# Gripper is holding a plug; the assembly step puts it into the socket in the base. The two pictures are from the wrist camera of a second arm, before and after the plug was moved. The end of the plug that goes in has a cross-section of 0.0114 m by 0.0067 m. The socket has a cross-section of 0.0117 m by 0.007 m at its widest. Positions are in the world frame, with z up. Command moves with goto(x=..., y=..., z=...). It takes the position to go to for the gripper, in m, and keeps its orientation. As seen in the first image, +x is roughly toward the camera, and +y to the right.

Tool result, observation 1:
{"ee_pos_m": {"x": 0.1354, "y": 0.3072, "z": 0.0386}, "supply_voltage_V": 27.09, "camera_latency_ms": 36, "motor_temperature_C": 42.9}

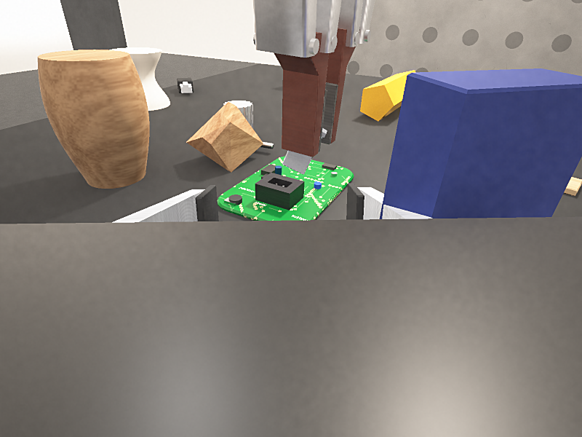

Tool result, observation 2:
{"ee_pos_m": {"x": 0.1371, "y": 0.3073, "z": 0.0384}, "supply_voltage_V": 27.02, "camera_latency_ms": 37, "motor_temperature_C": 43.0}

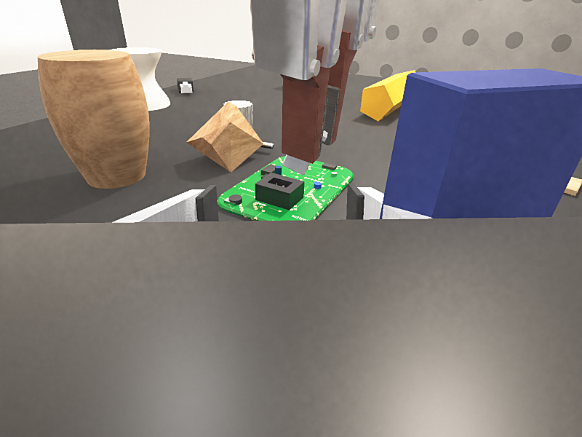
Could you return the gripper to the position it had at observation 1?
goto(x=0.1354, y=0.3072, z=0.0386)
